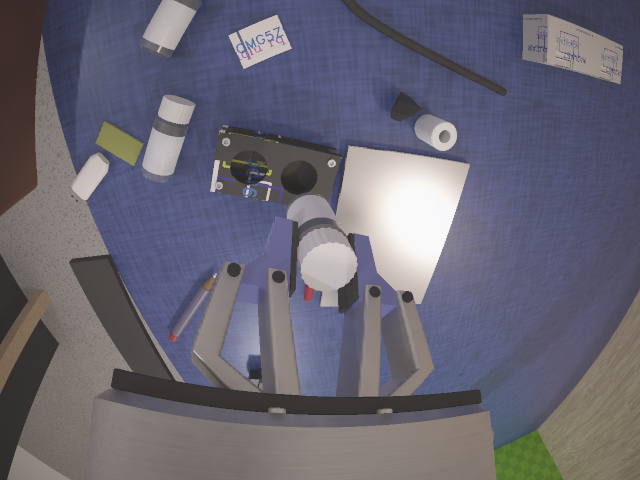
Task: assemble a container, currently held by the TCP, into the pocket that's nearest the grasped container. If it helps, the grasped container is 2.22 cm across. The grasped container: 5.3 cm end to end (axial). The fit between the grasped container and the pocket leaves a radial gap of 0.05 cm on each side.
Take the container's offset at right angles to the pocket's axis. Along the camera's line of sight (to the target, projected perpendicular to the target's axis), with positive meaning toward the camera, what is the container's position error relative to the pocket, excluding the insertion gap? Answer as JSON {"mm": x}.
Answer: {"mm": -2}
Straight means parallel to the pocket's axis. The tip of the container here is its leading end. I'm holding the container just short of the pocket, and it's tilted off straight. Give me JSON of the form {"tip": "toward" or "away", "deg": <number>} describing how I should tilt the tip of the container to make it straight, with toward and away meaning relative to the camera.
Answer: {"tip": "toward", "deg": 3}
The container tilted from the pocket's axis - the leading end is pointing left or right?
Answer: Left
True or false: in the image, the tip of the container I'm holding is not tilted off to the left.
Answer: False
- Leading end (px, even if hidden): (307, 211)
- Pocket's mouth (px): (299, 178)
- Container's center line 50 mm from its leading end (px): (327, 263)
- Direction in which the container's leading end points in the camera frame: [-0.18, -0.46, 0.87]
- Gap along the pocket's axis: 45 mm
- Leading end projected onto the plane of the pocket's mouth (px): (299, 180)
